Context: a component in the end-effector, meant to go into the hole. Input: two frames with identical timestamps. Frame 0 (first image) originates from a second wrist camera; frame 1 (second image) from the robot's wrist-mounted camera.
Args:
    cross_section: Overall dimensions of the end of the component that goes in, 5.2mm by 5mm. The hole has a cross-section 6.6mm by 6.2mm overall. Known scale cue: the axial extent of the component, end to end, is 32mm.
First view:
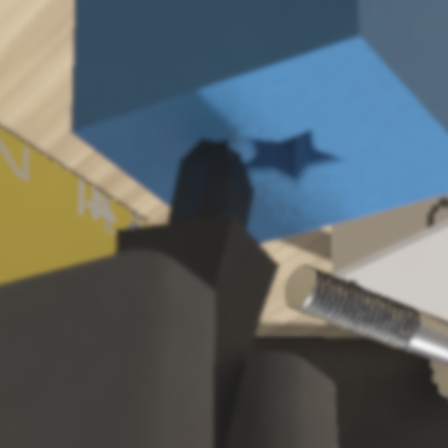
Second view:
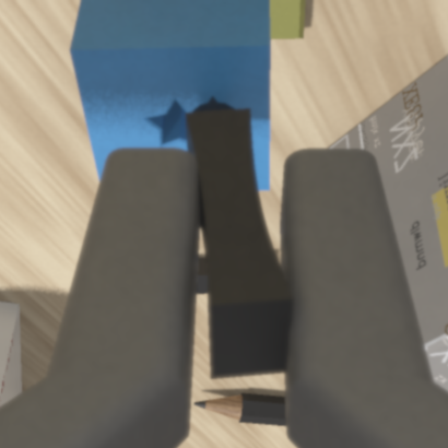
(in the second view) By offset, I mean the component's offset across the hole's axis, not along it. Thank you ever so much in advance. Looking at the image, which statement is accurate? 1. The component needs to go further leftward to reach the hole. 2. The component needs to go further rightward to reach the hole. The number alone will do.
1
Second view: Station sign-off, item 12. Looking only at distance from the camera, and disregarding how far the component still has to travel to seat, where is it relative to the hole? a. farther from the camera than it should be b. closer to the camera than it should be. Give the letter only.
b
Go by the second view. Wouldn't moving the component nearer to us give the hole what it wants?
No
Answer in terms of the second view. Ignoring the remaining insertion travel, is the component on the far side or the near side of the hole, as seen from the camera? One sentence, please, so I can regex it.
It is on the near side.
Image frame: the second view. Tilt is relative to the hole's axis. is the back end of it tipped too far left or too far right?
right
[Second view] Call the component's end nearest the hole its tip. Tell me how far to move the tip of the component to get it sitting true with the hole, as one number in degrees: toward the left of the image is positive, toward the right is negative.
-6.1°
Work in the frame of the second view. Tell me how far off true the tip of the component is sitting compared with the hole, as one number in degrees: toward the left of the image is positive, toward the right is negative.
6.1°
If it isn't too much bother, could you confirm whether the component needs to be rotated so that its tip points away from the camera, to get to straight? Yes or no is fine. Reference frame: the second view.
No
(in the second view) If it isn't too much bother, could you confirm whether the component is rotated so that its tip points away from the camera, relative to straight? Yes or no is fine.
Yes
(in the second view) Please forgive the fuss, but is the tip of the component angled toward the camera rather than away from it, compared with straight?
No
